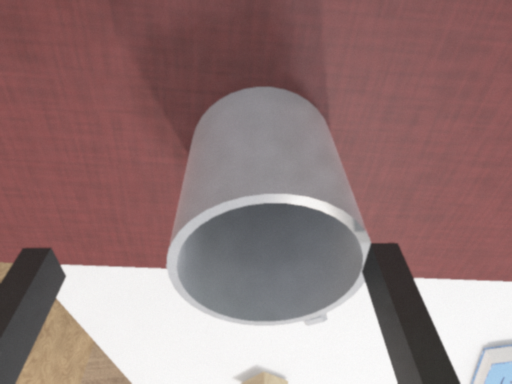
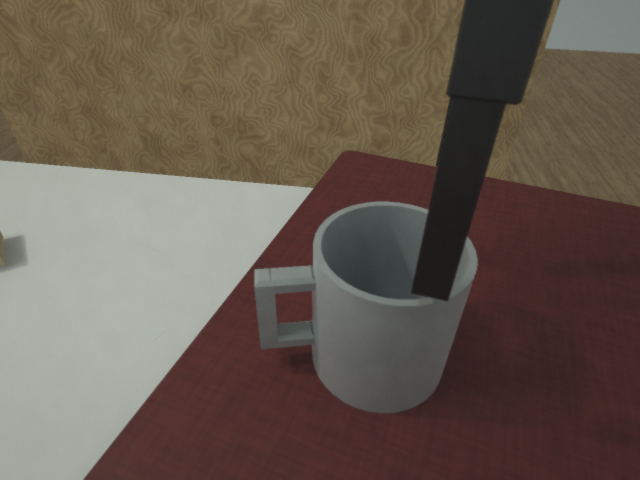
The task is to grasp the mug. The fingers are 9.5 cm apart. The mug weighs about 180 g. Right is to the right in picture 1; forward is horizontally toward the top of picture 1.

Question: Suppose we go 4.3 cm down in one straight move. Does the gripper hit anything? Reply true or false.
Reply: true
